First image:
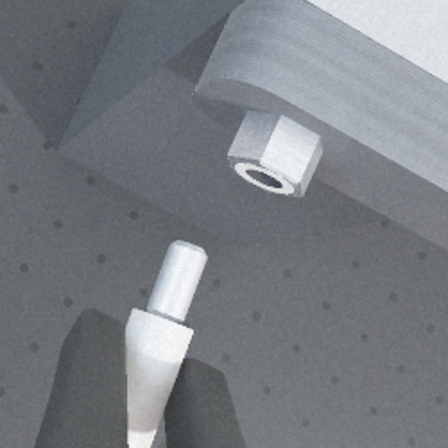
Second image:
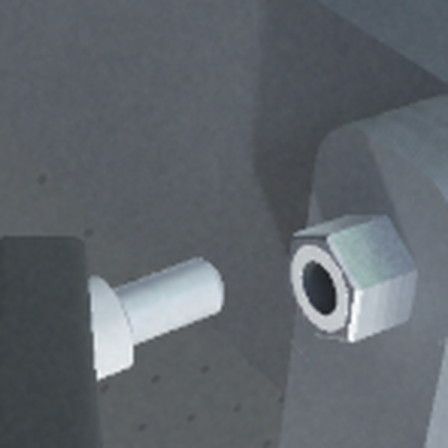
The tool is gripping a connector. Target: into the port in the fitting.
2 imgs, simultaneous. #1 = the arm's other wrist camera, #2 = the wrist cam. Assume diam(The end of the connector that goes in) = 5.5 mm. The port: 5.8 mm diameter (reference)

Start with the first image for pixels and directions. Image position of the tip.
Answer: (190, 245)
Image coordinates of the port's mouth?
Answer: (264, 178)
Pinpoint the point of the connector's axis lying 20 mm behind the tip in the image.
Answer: (140, 380)
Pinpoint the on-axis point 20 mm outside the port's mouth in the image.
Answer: (205, 306)
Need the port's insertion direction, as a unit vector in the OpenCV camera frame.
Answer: [0.42, -0.90, 0.11]
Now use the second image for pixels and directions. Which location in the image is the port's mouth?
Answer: (319, 288)
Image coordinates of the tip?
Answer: (213, 282)
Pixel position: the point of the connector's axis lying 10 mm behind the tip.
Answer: (120, 318)
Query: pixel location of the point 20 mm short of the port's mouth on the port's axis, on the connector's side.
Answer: (150, 349)
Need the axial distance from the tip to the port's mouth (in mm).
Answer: 13.3 mm
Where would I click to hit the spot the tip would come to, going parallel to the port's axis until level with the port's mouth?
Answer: (326, 242)
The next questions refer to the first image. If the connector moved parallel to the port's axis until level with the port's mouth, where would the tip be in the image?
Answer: (230, 160)
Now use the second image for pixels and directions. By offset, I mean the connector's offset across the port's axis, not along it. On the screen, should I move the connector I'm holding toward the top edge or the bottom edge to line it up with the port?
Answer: bottom
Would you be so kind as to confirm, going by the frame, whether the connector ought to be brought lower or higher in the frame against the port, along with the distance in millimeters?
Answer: Lower, 4.0 mm
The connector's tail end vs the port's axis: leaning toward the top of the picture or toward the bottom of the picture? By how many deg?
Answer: Down, 1°
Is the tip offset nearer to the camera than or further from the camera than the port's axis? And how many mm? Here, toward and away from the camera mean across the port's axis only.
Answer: Nearer, 3.9 mm
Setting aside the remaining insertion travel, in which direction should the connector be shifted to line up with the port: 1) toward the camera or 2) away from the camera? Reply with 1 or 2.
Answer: 2
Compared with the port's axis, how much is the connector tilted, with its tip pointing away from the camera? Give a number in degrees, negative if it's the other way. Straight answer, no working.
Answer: -6
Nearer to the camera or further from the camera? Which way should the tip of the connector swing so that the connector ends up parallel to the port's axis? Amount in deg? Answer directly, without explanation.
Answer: Further, 6°
